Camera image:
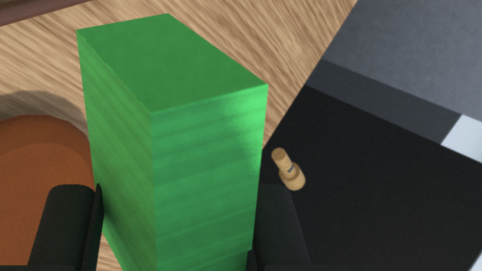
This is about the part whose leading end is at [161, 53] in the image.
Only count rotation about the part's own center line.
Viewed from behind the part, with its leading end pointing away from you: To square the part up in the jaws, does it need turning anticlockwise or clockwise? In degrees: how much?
Anticlockwise, 25°
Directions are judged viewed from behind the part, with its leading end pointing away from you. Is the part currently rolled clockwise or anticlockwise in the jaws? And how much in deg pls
Clockwise, 25°
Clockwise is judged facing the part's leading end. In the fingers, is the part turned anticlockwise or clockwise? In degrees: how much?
Anticlockwise, 25°
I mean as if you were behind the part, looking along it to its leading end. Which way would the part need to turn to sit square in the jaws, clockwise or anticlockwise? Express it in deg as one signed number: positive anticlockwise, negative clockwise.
25
